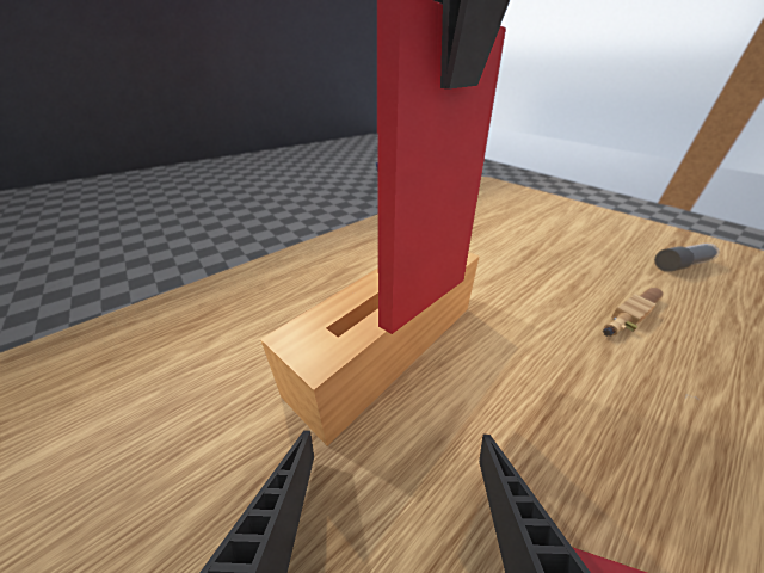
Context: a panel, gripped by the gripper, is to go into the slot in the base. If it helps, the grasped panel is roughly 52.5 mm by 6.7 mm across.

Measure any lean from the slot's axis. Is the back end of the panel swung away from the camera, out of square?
Yes

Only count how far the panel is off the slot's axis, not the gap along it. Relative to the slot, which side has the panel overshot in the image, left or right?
Right

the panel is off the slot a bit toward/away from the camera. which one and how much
toward, 14 mm

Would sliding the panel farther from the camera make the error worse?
No

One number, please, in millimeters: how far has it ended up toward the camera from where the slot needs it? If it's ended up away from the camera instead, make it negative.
+14 mm
